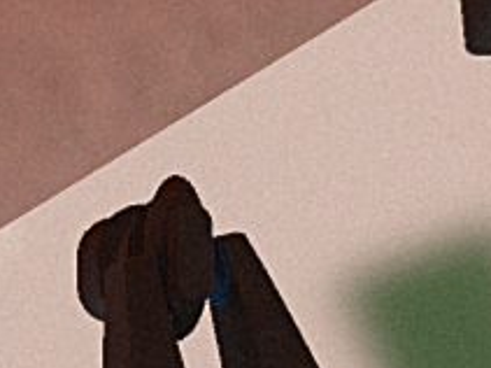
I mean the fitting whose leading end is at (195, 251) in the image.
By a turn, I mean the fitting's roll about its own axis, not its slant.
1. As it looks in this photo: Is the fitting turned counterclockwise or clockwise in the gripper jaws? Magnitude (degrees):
clockwise, 12°
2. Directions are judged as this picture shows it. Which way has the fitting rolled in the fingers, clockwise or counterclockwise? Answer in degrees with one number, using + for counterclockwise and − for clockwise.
-12
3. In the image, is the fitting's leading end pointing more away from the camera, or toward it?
toward
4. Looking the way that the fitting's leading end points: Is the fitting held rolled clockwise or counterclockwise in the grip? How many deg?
counterclockwise, 12°
